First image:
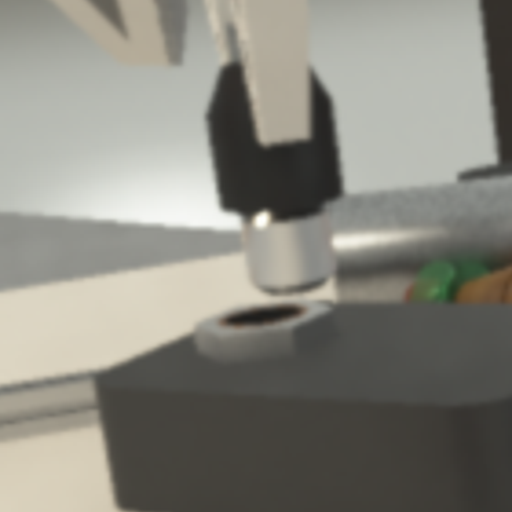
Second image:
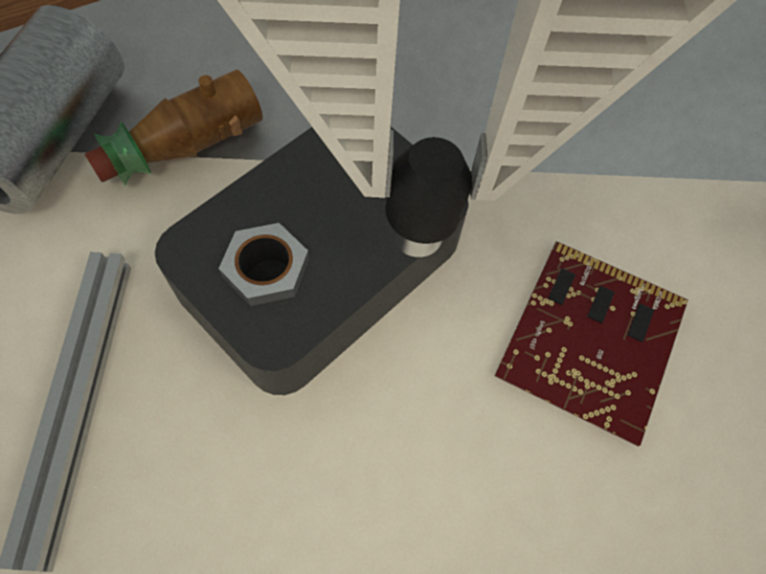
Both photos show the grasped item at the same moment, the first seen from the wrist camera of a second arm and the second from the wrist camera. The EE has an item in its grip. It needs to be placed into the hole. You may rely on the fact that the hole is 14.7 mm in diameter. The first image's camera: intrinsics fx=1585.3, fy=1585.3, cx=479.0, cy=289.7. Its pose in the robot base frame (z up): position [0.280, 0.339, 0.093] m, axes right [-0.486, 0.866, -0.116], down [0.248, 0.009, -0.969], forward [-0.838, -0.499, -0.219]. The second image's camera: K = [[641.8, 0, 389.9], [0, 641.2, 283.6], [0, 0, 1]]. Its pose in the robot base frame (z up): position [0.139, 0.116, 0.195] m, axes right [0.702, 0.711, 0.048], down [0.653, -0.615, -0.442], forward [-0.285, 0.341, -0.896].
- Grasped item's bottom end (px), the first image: (294, 287)
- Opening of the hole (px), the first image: (263, 315)
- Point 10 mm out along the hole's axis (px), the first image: (255, 263)
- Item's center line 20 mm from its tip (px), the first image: (276, 162)
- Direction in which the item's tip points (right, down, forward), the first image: [0.10, 0.96, 0.26]
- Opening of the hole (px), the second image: (263, 259)
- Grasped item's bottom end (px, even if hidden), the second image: (416, 238)
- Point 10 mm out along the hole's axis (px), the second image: (259, 242)
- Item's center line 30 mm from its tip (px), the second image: (432, 173)
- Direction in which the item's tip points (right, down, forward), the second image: [-0.09, 0.44, 0.89]
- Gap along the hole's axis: 13.4 mm
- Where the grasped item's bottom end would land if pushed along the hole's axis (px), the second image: (412, 261)
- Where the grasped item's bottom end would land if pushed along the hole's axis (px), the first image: (306, 369)
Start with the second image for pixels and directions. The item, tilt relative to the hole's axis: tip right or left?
Left
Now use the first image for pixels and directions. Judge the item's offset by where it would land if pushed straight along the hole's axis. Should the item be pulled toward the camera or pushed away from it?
pushed
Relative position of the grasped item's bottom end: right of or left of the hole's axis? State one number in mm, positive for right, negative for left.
5.9
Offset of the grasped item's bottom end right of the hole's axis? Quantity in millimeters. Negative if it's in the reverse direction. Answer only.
5.9
